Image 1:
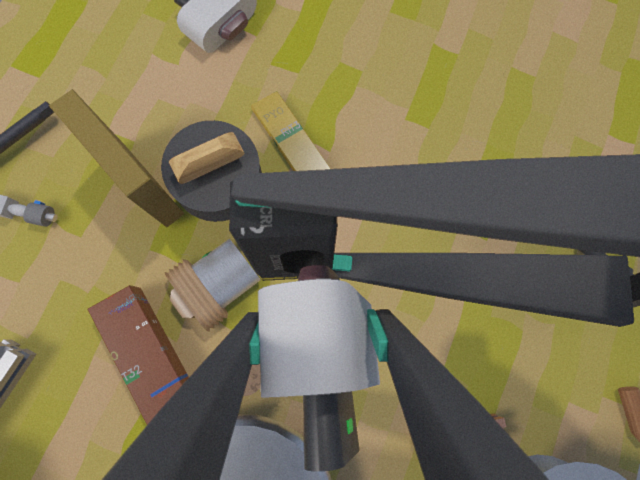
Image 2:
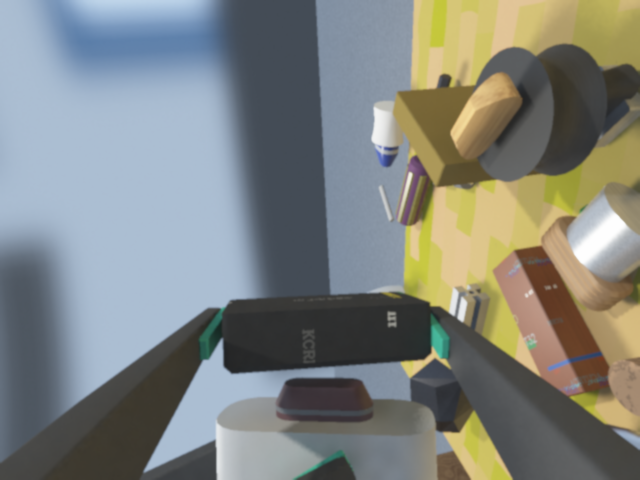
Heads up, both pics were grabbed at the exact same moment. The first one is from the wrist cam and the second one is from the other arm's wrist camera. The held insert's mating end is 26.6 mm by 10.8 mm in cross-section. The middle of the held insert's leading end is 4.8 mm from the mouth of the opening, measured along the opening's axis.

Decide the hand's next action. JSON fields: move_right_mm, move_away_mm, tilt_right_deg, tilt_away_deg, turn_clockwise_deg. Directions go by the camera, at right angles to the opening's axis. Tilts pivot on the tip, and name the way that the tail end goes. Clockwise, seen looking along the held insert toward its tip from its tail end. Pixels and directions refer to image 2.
{"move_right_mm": 3.2, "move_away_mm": 6.1, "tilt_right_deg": 0, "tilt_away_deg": 1, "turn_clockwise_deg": 15}
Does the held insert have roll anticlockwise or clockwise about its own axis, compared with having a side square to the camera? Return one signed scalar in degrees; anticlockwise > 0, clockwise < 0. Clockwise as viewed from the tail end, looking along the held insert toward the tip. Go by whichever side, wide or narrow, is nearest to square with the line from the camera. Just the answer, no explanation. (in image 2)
+8
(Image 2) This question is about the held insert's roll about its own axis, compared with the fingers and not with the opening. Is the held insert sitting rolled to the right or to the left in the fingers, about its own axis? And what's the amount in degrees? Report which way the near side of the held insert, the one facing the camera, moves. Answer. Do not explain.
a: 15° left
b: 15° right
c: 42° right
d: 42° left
a
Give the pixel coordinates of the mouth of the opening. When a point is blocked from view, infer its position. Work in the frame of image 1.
(302, 263)
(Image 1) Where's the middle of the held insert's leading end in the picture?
(320, 273)
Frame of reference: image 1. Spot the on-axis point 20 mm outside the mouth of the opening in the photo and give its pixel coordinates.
(305, 324)
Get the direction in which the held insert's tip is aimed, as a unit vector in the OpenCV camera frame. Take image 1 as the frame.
[-0.07, -0.95, 0.31]
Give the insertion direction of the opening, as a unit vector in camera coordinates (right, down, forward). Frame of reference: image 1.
[-0.05, -0.95, 0.31]
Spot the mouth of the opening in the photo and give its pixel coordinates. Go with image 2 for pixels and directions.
(334, 358)
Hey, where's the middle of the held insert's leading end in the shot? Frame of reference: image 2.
(323, 382)
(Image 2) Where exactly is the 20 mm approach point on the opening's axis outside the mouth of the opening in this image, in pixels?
(336, 428)
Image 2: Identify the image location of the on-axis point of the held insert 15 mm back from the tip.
(325, 438)
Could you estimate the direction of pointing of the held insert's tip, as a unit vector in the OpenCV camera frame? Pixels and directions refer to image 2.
[-0.03, -1.00, 0.03]
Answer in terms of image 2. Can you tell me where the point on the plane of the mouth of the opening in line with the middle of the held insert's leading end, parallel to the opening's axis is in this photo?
(322, 364)
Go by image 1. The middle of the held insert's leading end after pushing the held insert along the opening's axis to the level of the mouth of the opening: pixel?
(319, 258)
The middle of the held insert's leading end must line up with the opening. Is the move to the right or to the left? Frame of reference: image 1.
left
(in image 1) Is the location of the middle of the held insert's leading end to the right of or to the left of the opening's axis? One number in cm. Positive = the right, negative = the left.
+0.56
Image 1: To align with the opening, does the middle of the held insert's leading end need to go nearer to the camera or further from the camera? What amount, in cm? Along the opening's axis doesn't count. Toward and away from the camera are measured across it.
further, 0.41 cm
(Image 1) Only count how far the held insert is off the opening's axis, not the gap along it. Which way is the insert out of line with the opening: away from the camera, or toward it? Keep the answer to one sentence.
It is out of line toward the camera.
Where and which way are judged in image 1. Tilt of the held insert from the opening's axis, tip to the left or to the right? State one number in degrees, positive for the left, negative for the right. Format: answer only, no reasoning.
+1
